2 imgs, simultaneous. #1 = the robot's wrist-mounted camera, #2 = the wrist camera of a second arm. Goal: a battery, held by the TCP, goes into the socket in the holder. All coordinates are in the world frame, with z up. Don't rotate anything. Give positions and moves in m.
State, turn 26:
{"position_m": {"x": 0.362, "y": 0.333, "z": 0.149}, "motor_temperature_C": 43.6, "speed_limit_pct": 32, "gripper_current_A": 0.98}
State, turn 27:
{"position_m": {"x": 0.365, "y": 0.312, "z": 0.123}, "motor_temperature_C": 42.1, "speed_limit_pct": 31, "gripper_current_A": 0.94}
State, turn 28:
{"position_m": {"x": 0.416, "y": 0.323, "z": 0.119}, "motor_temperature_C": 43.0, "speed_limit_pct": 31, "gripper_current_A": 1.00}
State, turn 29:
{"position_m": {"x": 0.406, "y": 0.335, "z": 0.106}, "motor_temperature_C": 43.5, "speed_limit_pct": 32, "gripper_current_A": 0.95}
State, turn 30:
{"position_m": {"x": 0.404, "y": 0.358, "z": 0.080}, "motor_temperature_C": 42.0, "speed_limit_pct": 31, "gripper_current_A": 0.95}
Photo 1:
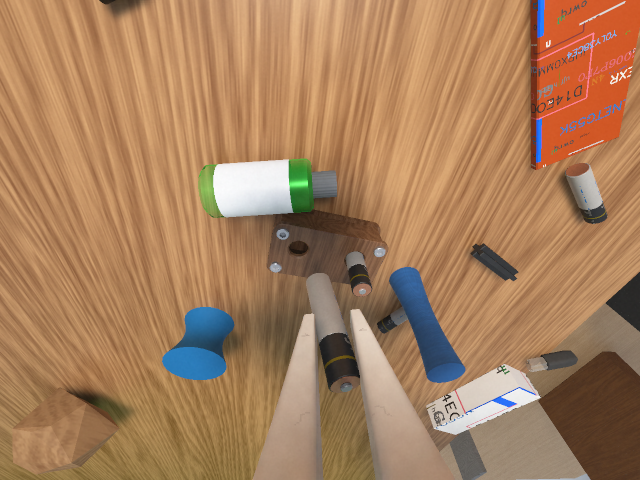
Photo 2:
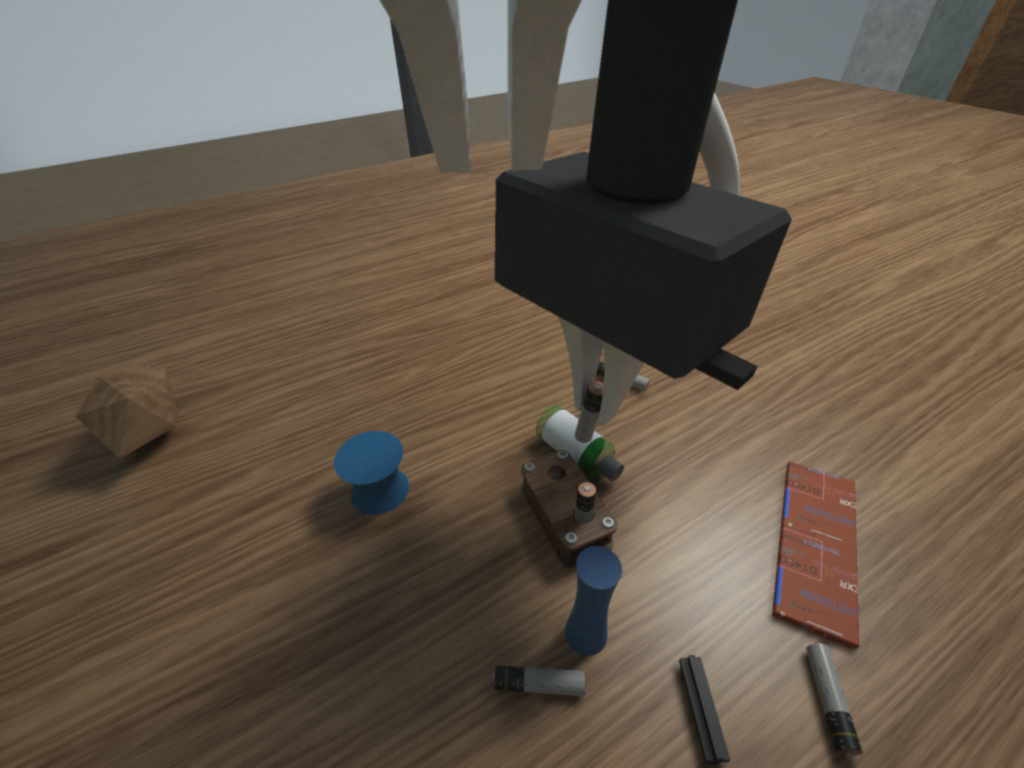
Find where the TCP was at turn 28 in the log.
{"x": 0.416, "y": 0.323, "z": 0.119}
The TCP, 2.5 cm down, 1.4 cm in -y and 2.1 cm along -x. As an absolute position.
{"x": 0.383, "y": 0.344, "z": 0.055}
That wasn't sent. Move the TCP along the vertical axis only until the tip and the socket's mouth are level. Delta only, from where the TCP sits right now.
{"x": 0.000, "y": 0.000, "z": -0.036}
